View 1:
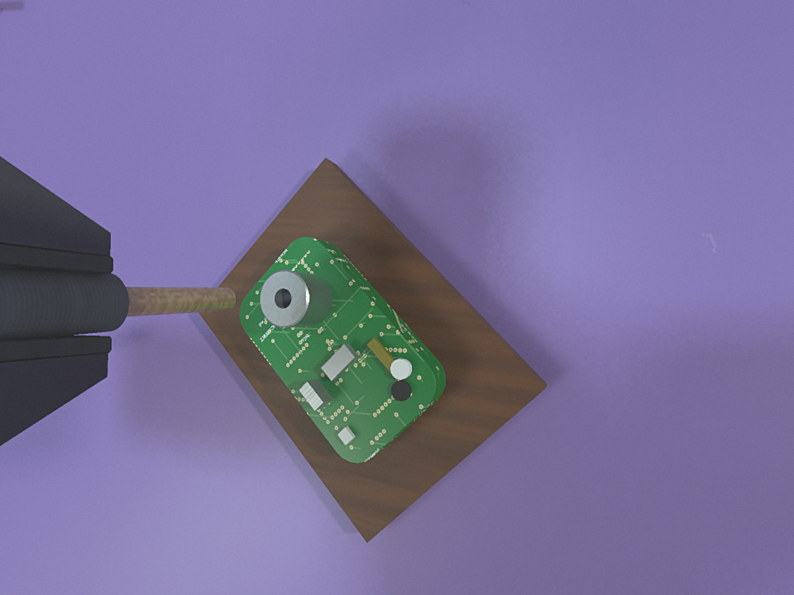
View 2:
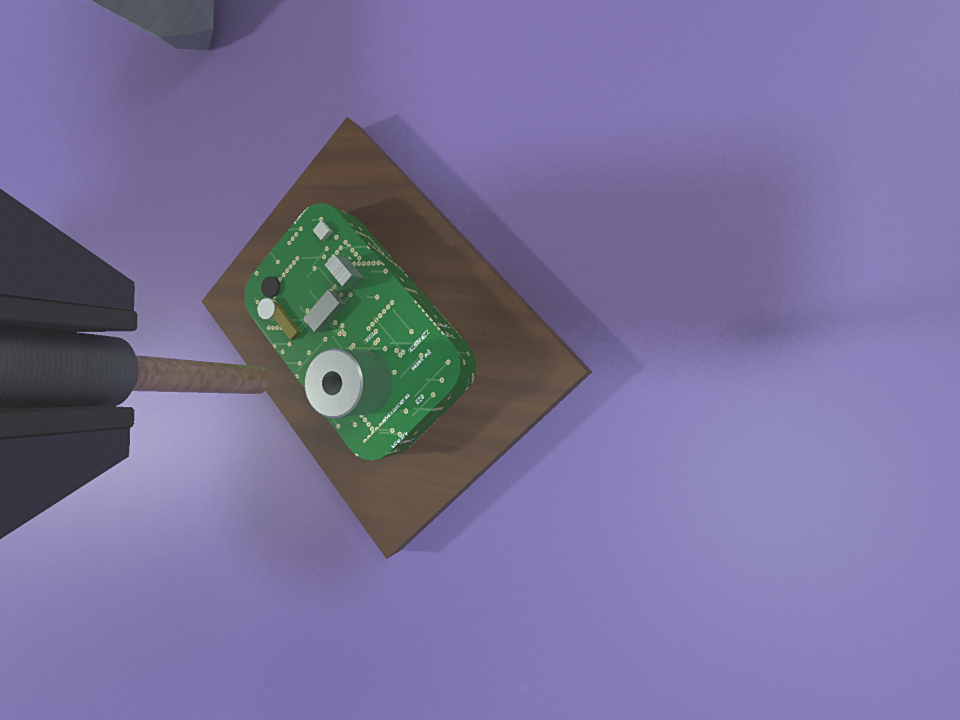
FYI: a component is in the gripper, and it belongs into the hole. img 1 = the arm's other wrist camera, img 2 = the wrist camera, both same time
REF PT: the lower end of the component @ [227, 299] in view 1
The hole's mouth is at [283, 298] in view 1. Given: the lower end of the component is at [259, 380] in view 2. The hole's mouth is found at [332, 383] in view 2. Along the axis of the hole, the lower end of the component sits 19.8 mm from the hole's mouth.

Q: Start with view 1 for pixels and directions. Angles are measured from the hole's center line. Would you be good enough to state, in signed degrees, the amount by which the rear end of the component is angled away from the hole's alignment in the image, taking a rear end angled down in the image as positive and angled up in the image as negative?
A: +3°
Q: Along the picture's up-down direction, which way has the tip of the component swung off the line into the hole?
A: Upward
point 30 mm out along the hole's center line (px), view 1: [186, 294]
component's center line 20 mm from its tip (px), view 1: [140, 301]
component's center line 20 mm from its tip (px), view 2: [152, 374]
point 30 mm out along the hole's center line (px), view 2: [212, 384]
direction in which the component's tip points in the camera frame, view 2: [0.35, 0.08, 0.93]
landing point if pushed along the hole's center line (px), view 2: [330, 379]
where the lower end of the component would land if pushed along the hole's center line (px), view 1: [284, 301]
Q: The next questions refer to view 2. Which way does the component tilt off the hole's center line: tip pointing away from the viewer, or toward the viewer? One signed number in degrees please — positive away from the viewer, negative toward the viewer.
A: 0
